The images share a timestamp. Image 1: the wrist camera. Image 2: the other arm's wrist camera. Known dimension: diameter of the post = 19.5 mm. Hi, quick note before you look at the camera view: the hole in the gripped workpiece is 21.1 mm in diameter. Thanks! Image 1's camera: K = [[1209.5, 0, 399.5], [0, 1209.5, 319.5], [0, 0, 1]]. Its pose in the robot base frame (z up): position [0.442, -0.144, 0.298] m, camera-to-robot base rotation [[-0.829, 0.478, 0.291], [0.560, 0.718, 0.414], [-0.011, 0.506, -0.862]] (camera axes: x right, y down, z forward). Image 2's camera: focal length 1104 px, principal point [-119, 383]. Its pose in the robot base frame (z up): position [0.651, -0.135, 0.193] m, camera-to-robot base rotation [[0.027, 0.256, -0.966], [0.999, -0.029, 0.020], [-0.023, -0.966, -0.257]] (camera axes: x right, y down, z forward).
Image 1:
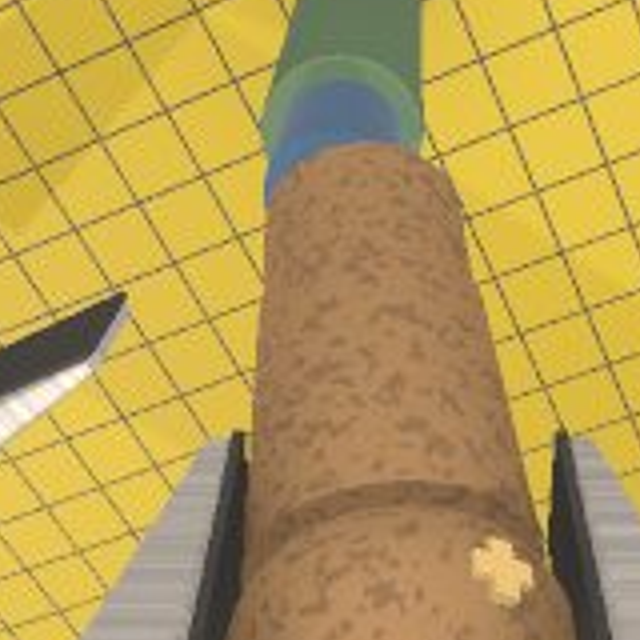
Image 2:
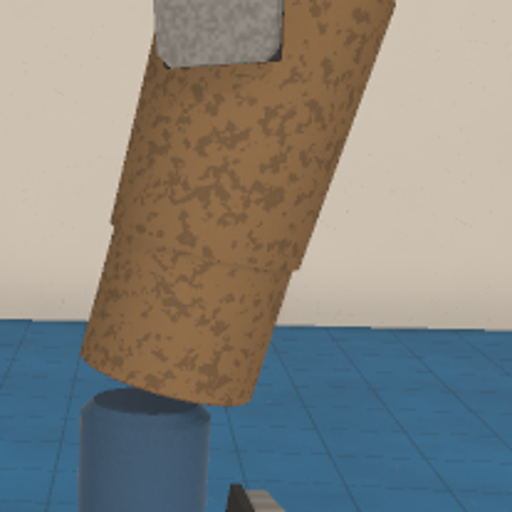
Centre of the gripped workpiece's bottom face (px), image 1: [363, 222]
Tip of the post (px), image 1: [332, 203]
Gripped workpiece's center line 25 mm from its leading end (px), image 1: [374, 350]
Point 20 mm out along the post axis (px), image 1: [322, 271]
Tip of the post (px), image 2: [145, 400]
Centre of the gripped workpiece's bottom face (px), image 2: [164, 375]
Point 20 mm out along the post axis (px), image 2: [150, 270]
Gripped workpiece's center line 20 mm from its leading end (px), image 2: [201, 249]
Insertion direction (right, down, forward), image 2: [0.02, 0.97, 0.26]
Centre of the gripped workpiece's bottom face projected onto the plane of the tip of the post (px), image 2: [163, 394]
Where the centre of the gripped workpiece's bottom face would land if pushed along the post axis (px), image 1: [363, 212]
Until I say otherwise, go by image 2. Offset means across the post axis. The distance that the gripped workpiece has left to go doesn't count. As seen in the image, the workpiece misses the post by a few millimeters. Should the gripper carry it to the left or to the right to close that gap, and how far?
To the left, 3 mm
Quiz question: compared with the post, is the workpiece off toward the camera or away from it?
Away from it
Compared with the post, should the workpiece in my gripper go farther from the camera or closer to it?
It should go closer to the camera.
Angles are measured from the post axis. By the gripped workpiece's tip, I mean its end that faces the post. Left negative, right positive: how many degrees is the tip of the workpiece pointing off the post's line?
-13°
